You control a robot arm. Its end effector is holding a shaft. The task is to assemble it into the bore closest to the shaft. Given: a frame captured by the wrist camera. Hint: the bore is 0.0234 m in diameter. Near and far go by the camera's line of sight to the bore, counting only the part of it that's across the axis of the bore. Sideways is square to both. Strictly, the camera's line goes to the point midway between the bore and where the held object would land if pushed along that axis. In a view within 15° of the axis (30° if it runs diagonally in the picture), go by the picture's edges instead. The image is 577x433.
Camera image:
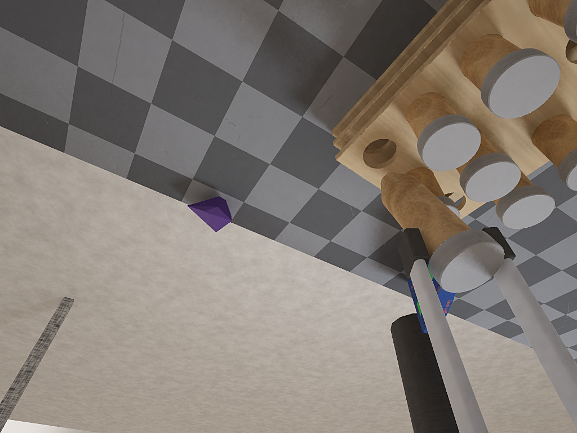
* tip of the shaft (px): (389, 181)
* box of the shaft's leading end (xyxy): [380, 172, 398, 189]
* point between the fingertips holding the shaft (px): (446, 238)
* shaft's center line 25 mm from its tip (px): (410, 203)
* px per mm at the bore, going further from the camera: 1.2
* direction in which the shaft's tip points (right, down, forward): [-0.20, -0.57, 0.80]
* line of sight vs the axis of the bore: 35 degrees
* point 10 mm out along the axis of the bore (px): (383, 162)
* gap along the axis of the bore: 30 mm
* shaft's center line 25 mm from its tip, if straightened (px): (399, 208)
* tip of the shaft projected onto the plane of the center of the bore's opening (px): (380, 154)
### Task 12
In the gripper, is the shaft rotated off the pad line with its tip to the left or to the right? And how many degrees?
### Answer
13 degrees left
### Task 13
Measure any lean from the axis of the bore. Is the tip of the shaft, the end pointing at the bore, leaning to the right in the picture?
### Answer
No
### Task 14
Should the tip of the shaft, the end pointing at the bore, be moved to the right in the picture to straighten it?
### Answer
Yes
